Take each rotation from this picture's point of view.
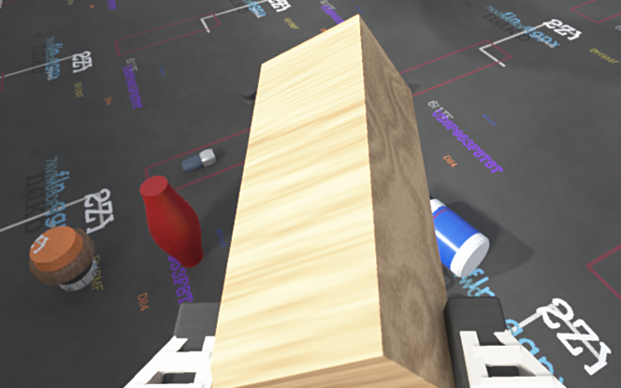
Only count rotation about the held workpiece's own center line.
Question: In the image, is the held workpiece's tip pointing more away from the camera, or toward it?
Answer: Away

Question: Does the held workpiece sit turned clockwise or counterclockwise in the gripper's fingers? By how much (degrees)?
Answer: Counterclockwise, 31.1°
